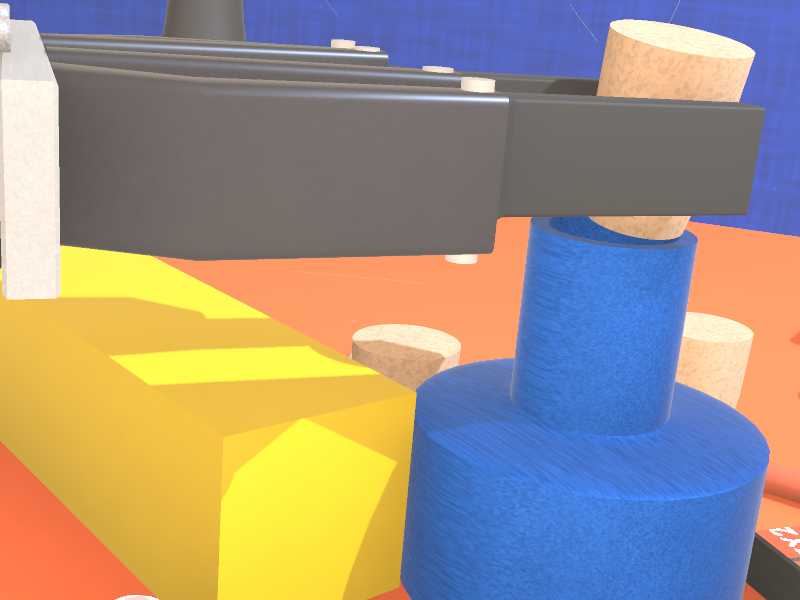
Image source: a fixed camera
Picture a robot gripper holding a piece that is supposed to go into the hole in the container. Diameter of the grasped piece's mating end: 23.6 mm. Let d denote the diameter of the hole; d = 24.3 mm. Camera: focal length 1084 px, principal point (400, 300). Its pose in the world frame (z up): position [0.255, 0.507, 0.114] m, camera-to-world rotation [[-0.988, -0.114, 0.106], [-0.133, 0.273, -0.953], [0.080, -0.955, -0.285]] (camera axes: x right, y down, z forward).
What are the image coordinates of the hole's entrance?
(613, 228)

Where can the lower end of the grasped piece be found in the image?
(633, 219)

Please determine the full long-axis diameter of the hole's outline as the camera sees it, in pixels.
133

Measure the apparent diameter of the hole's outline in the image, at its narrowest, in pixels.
27

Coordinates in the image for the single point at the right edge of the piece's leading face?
(683, 230)

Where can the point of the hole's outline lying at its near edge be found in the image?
(610, 242)

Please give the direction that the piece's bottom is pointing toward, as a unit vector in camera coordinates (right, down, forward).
[-0.15, 0.89, 0.43]

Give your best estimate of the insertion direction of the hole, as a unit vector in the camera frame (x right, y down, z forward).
[-0.08, 0.96, 0.28]

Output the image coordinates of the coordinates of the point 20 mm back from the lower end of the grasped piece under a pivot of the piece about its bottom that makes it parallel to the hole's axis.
(649, 110)

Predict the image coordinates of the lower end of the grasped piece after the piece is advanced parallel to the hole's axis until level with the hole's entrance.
(632, 228)

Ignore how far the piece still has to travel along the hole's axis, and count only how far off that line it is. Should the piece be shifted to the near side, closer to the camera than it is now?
Yes

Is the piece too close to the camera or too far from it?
Too far

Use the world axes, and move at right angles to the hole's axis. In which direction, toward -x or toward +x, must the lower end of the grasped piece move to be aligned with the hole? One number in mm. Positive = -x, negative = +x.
-3.6

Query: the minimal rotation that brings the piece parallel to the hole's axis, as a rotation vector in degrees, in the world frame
[9, 5, 0]

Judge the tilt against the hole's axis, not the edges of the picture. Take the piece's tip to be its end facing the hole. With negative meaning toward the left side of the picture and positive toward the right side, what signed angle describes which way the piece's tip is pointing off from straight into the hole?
-6.1°

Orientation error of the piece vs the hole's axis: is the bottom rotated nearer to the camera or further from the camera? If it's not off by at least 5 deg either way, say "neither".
further

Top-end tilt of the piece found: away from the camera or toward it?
The top end is tilted 8.2° toward the camera.

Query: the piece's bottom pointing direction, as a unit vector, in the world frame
[0.09, -0.15, -0.98]
